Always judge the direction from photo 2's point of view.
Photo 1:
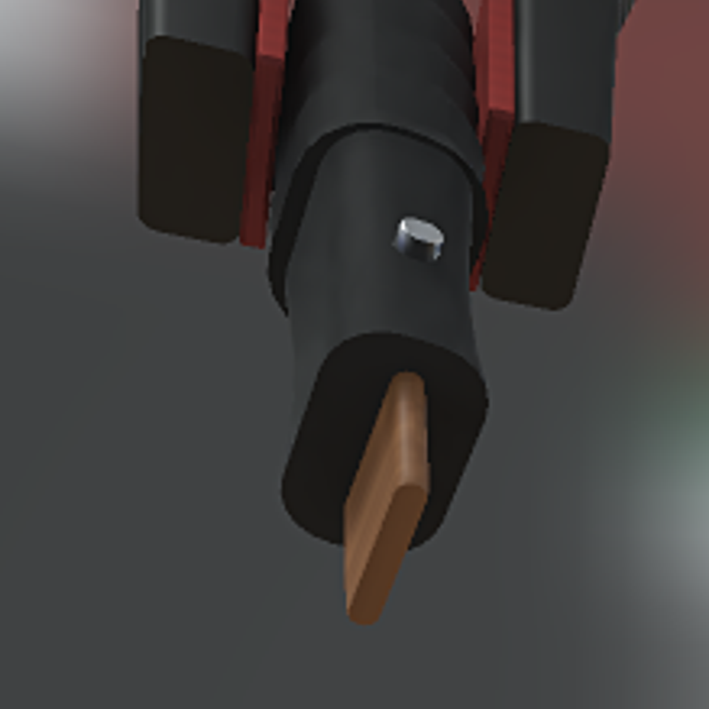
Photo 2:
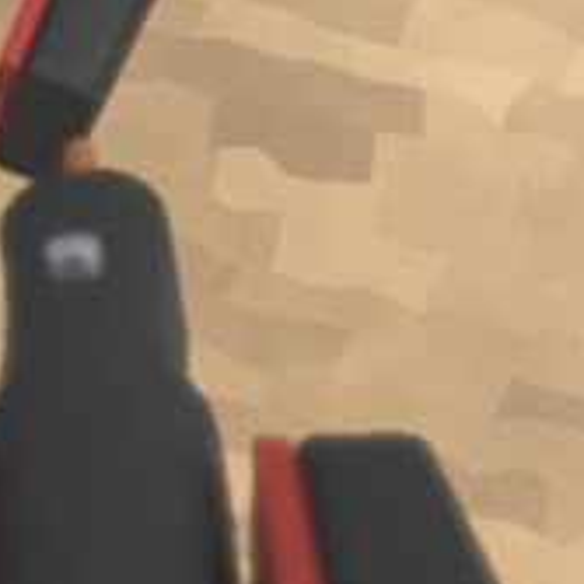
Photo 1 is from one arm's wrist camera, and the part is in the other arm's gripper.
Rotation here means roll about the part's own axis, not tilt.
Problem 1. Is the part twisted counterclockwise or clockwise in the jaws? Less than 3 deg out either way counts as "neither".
Counterclockwise
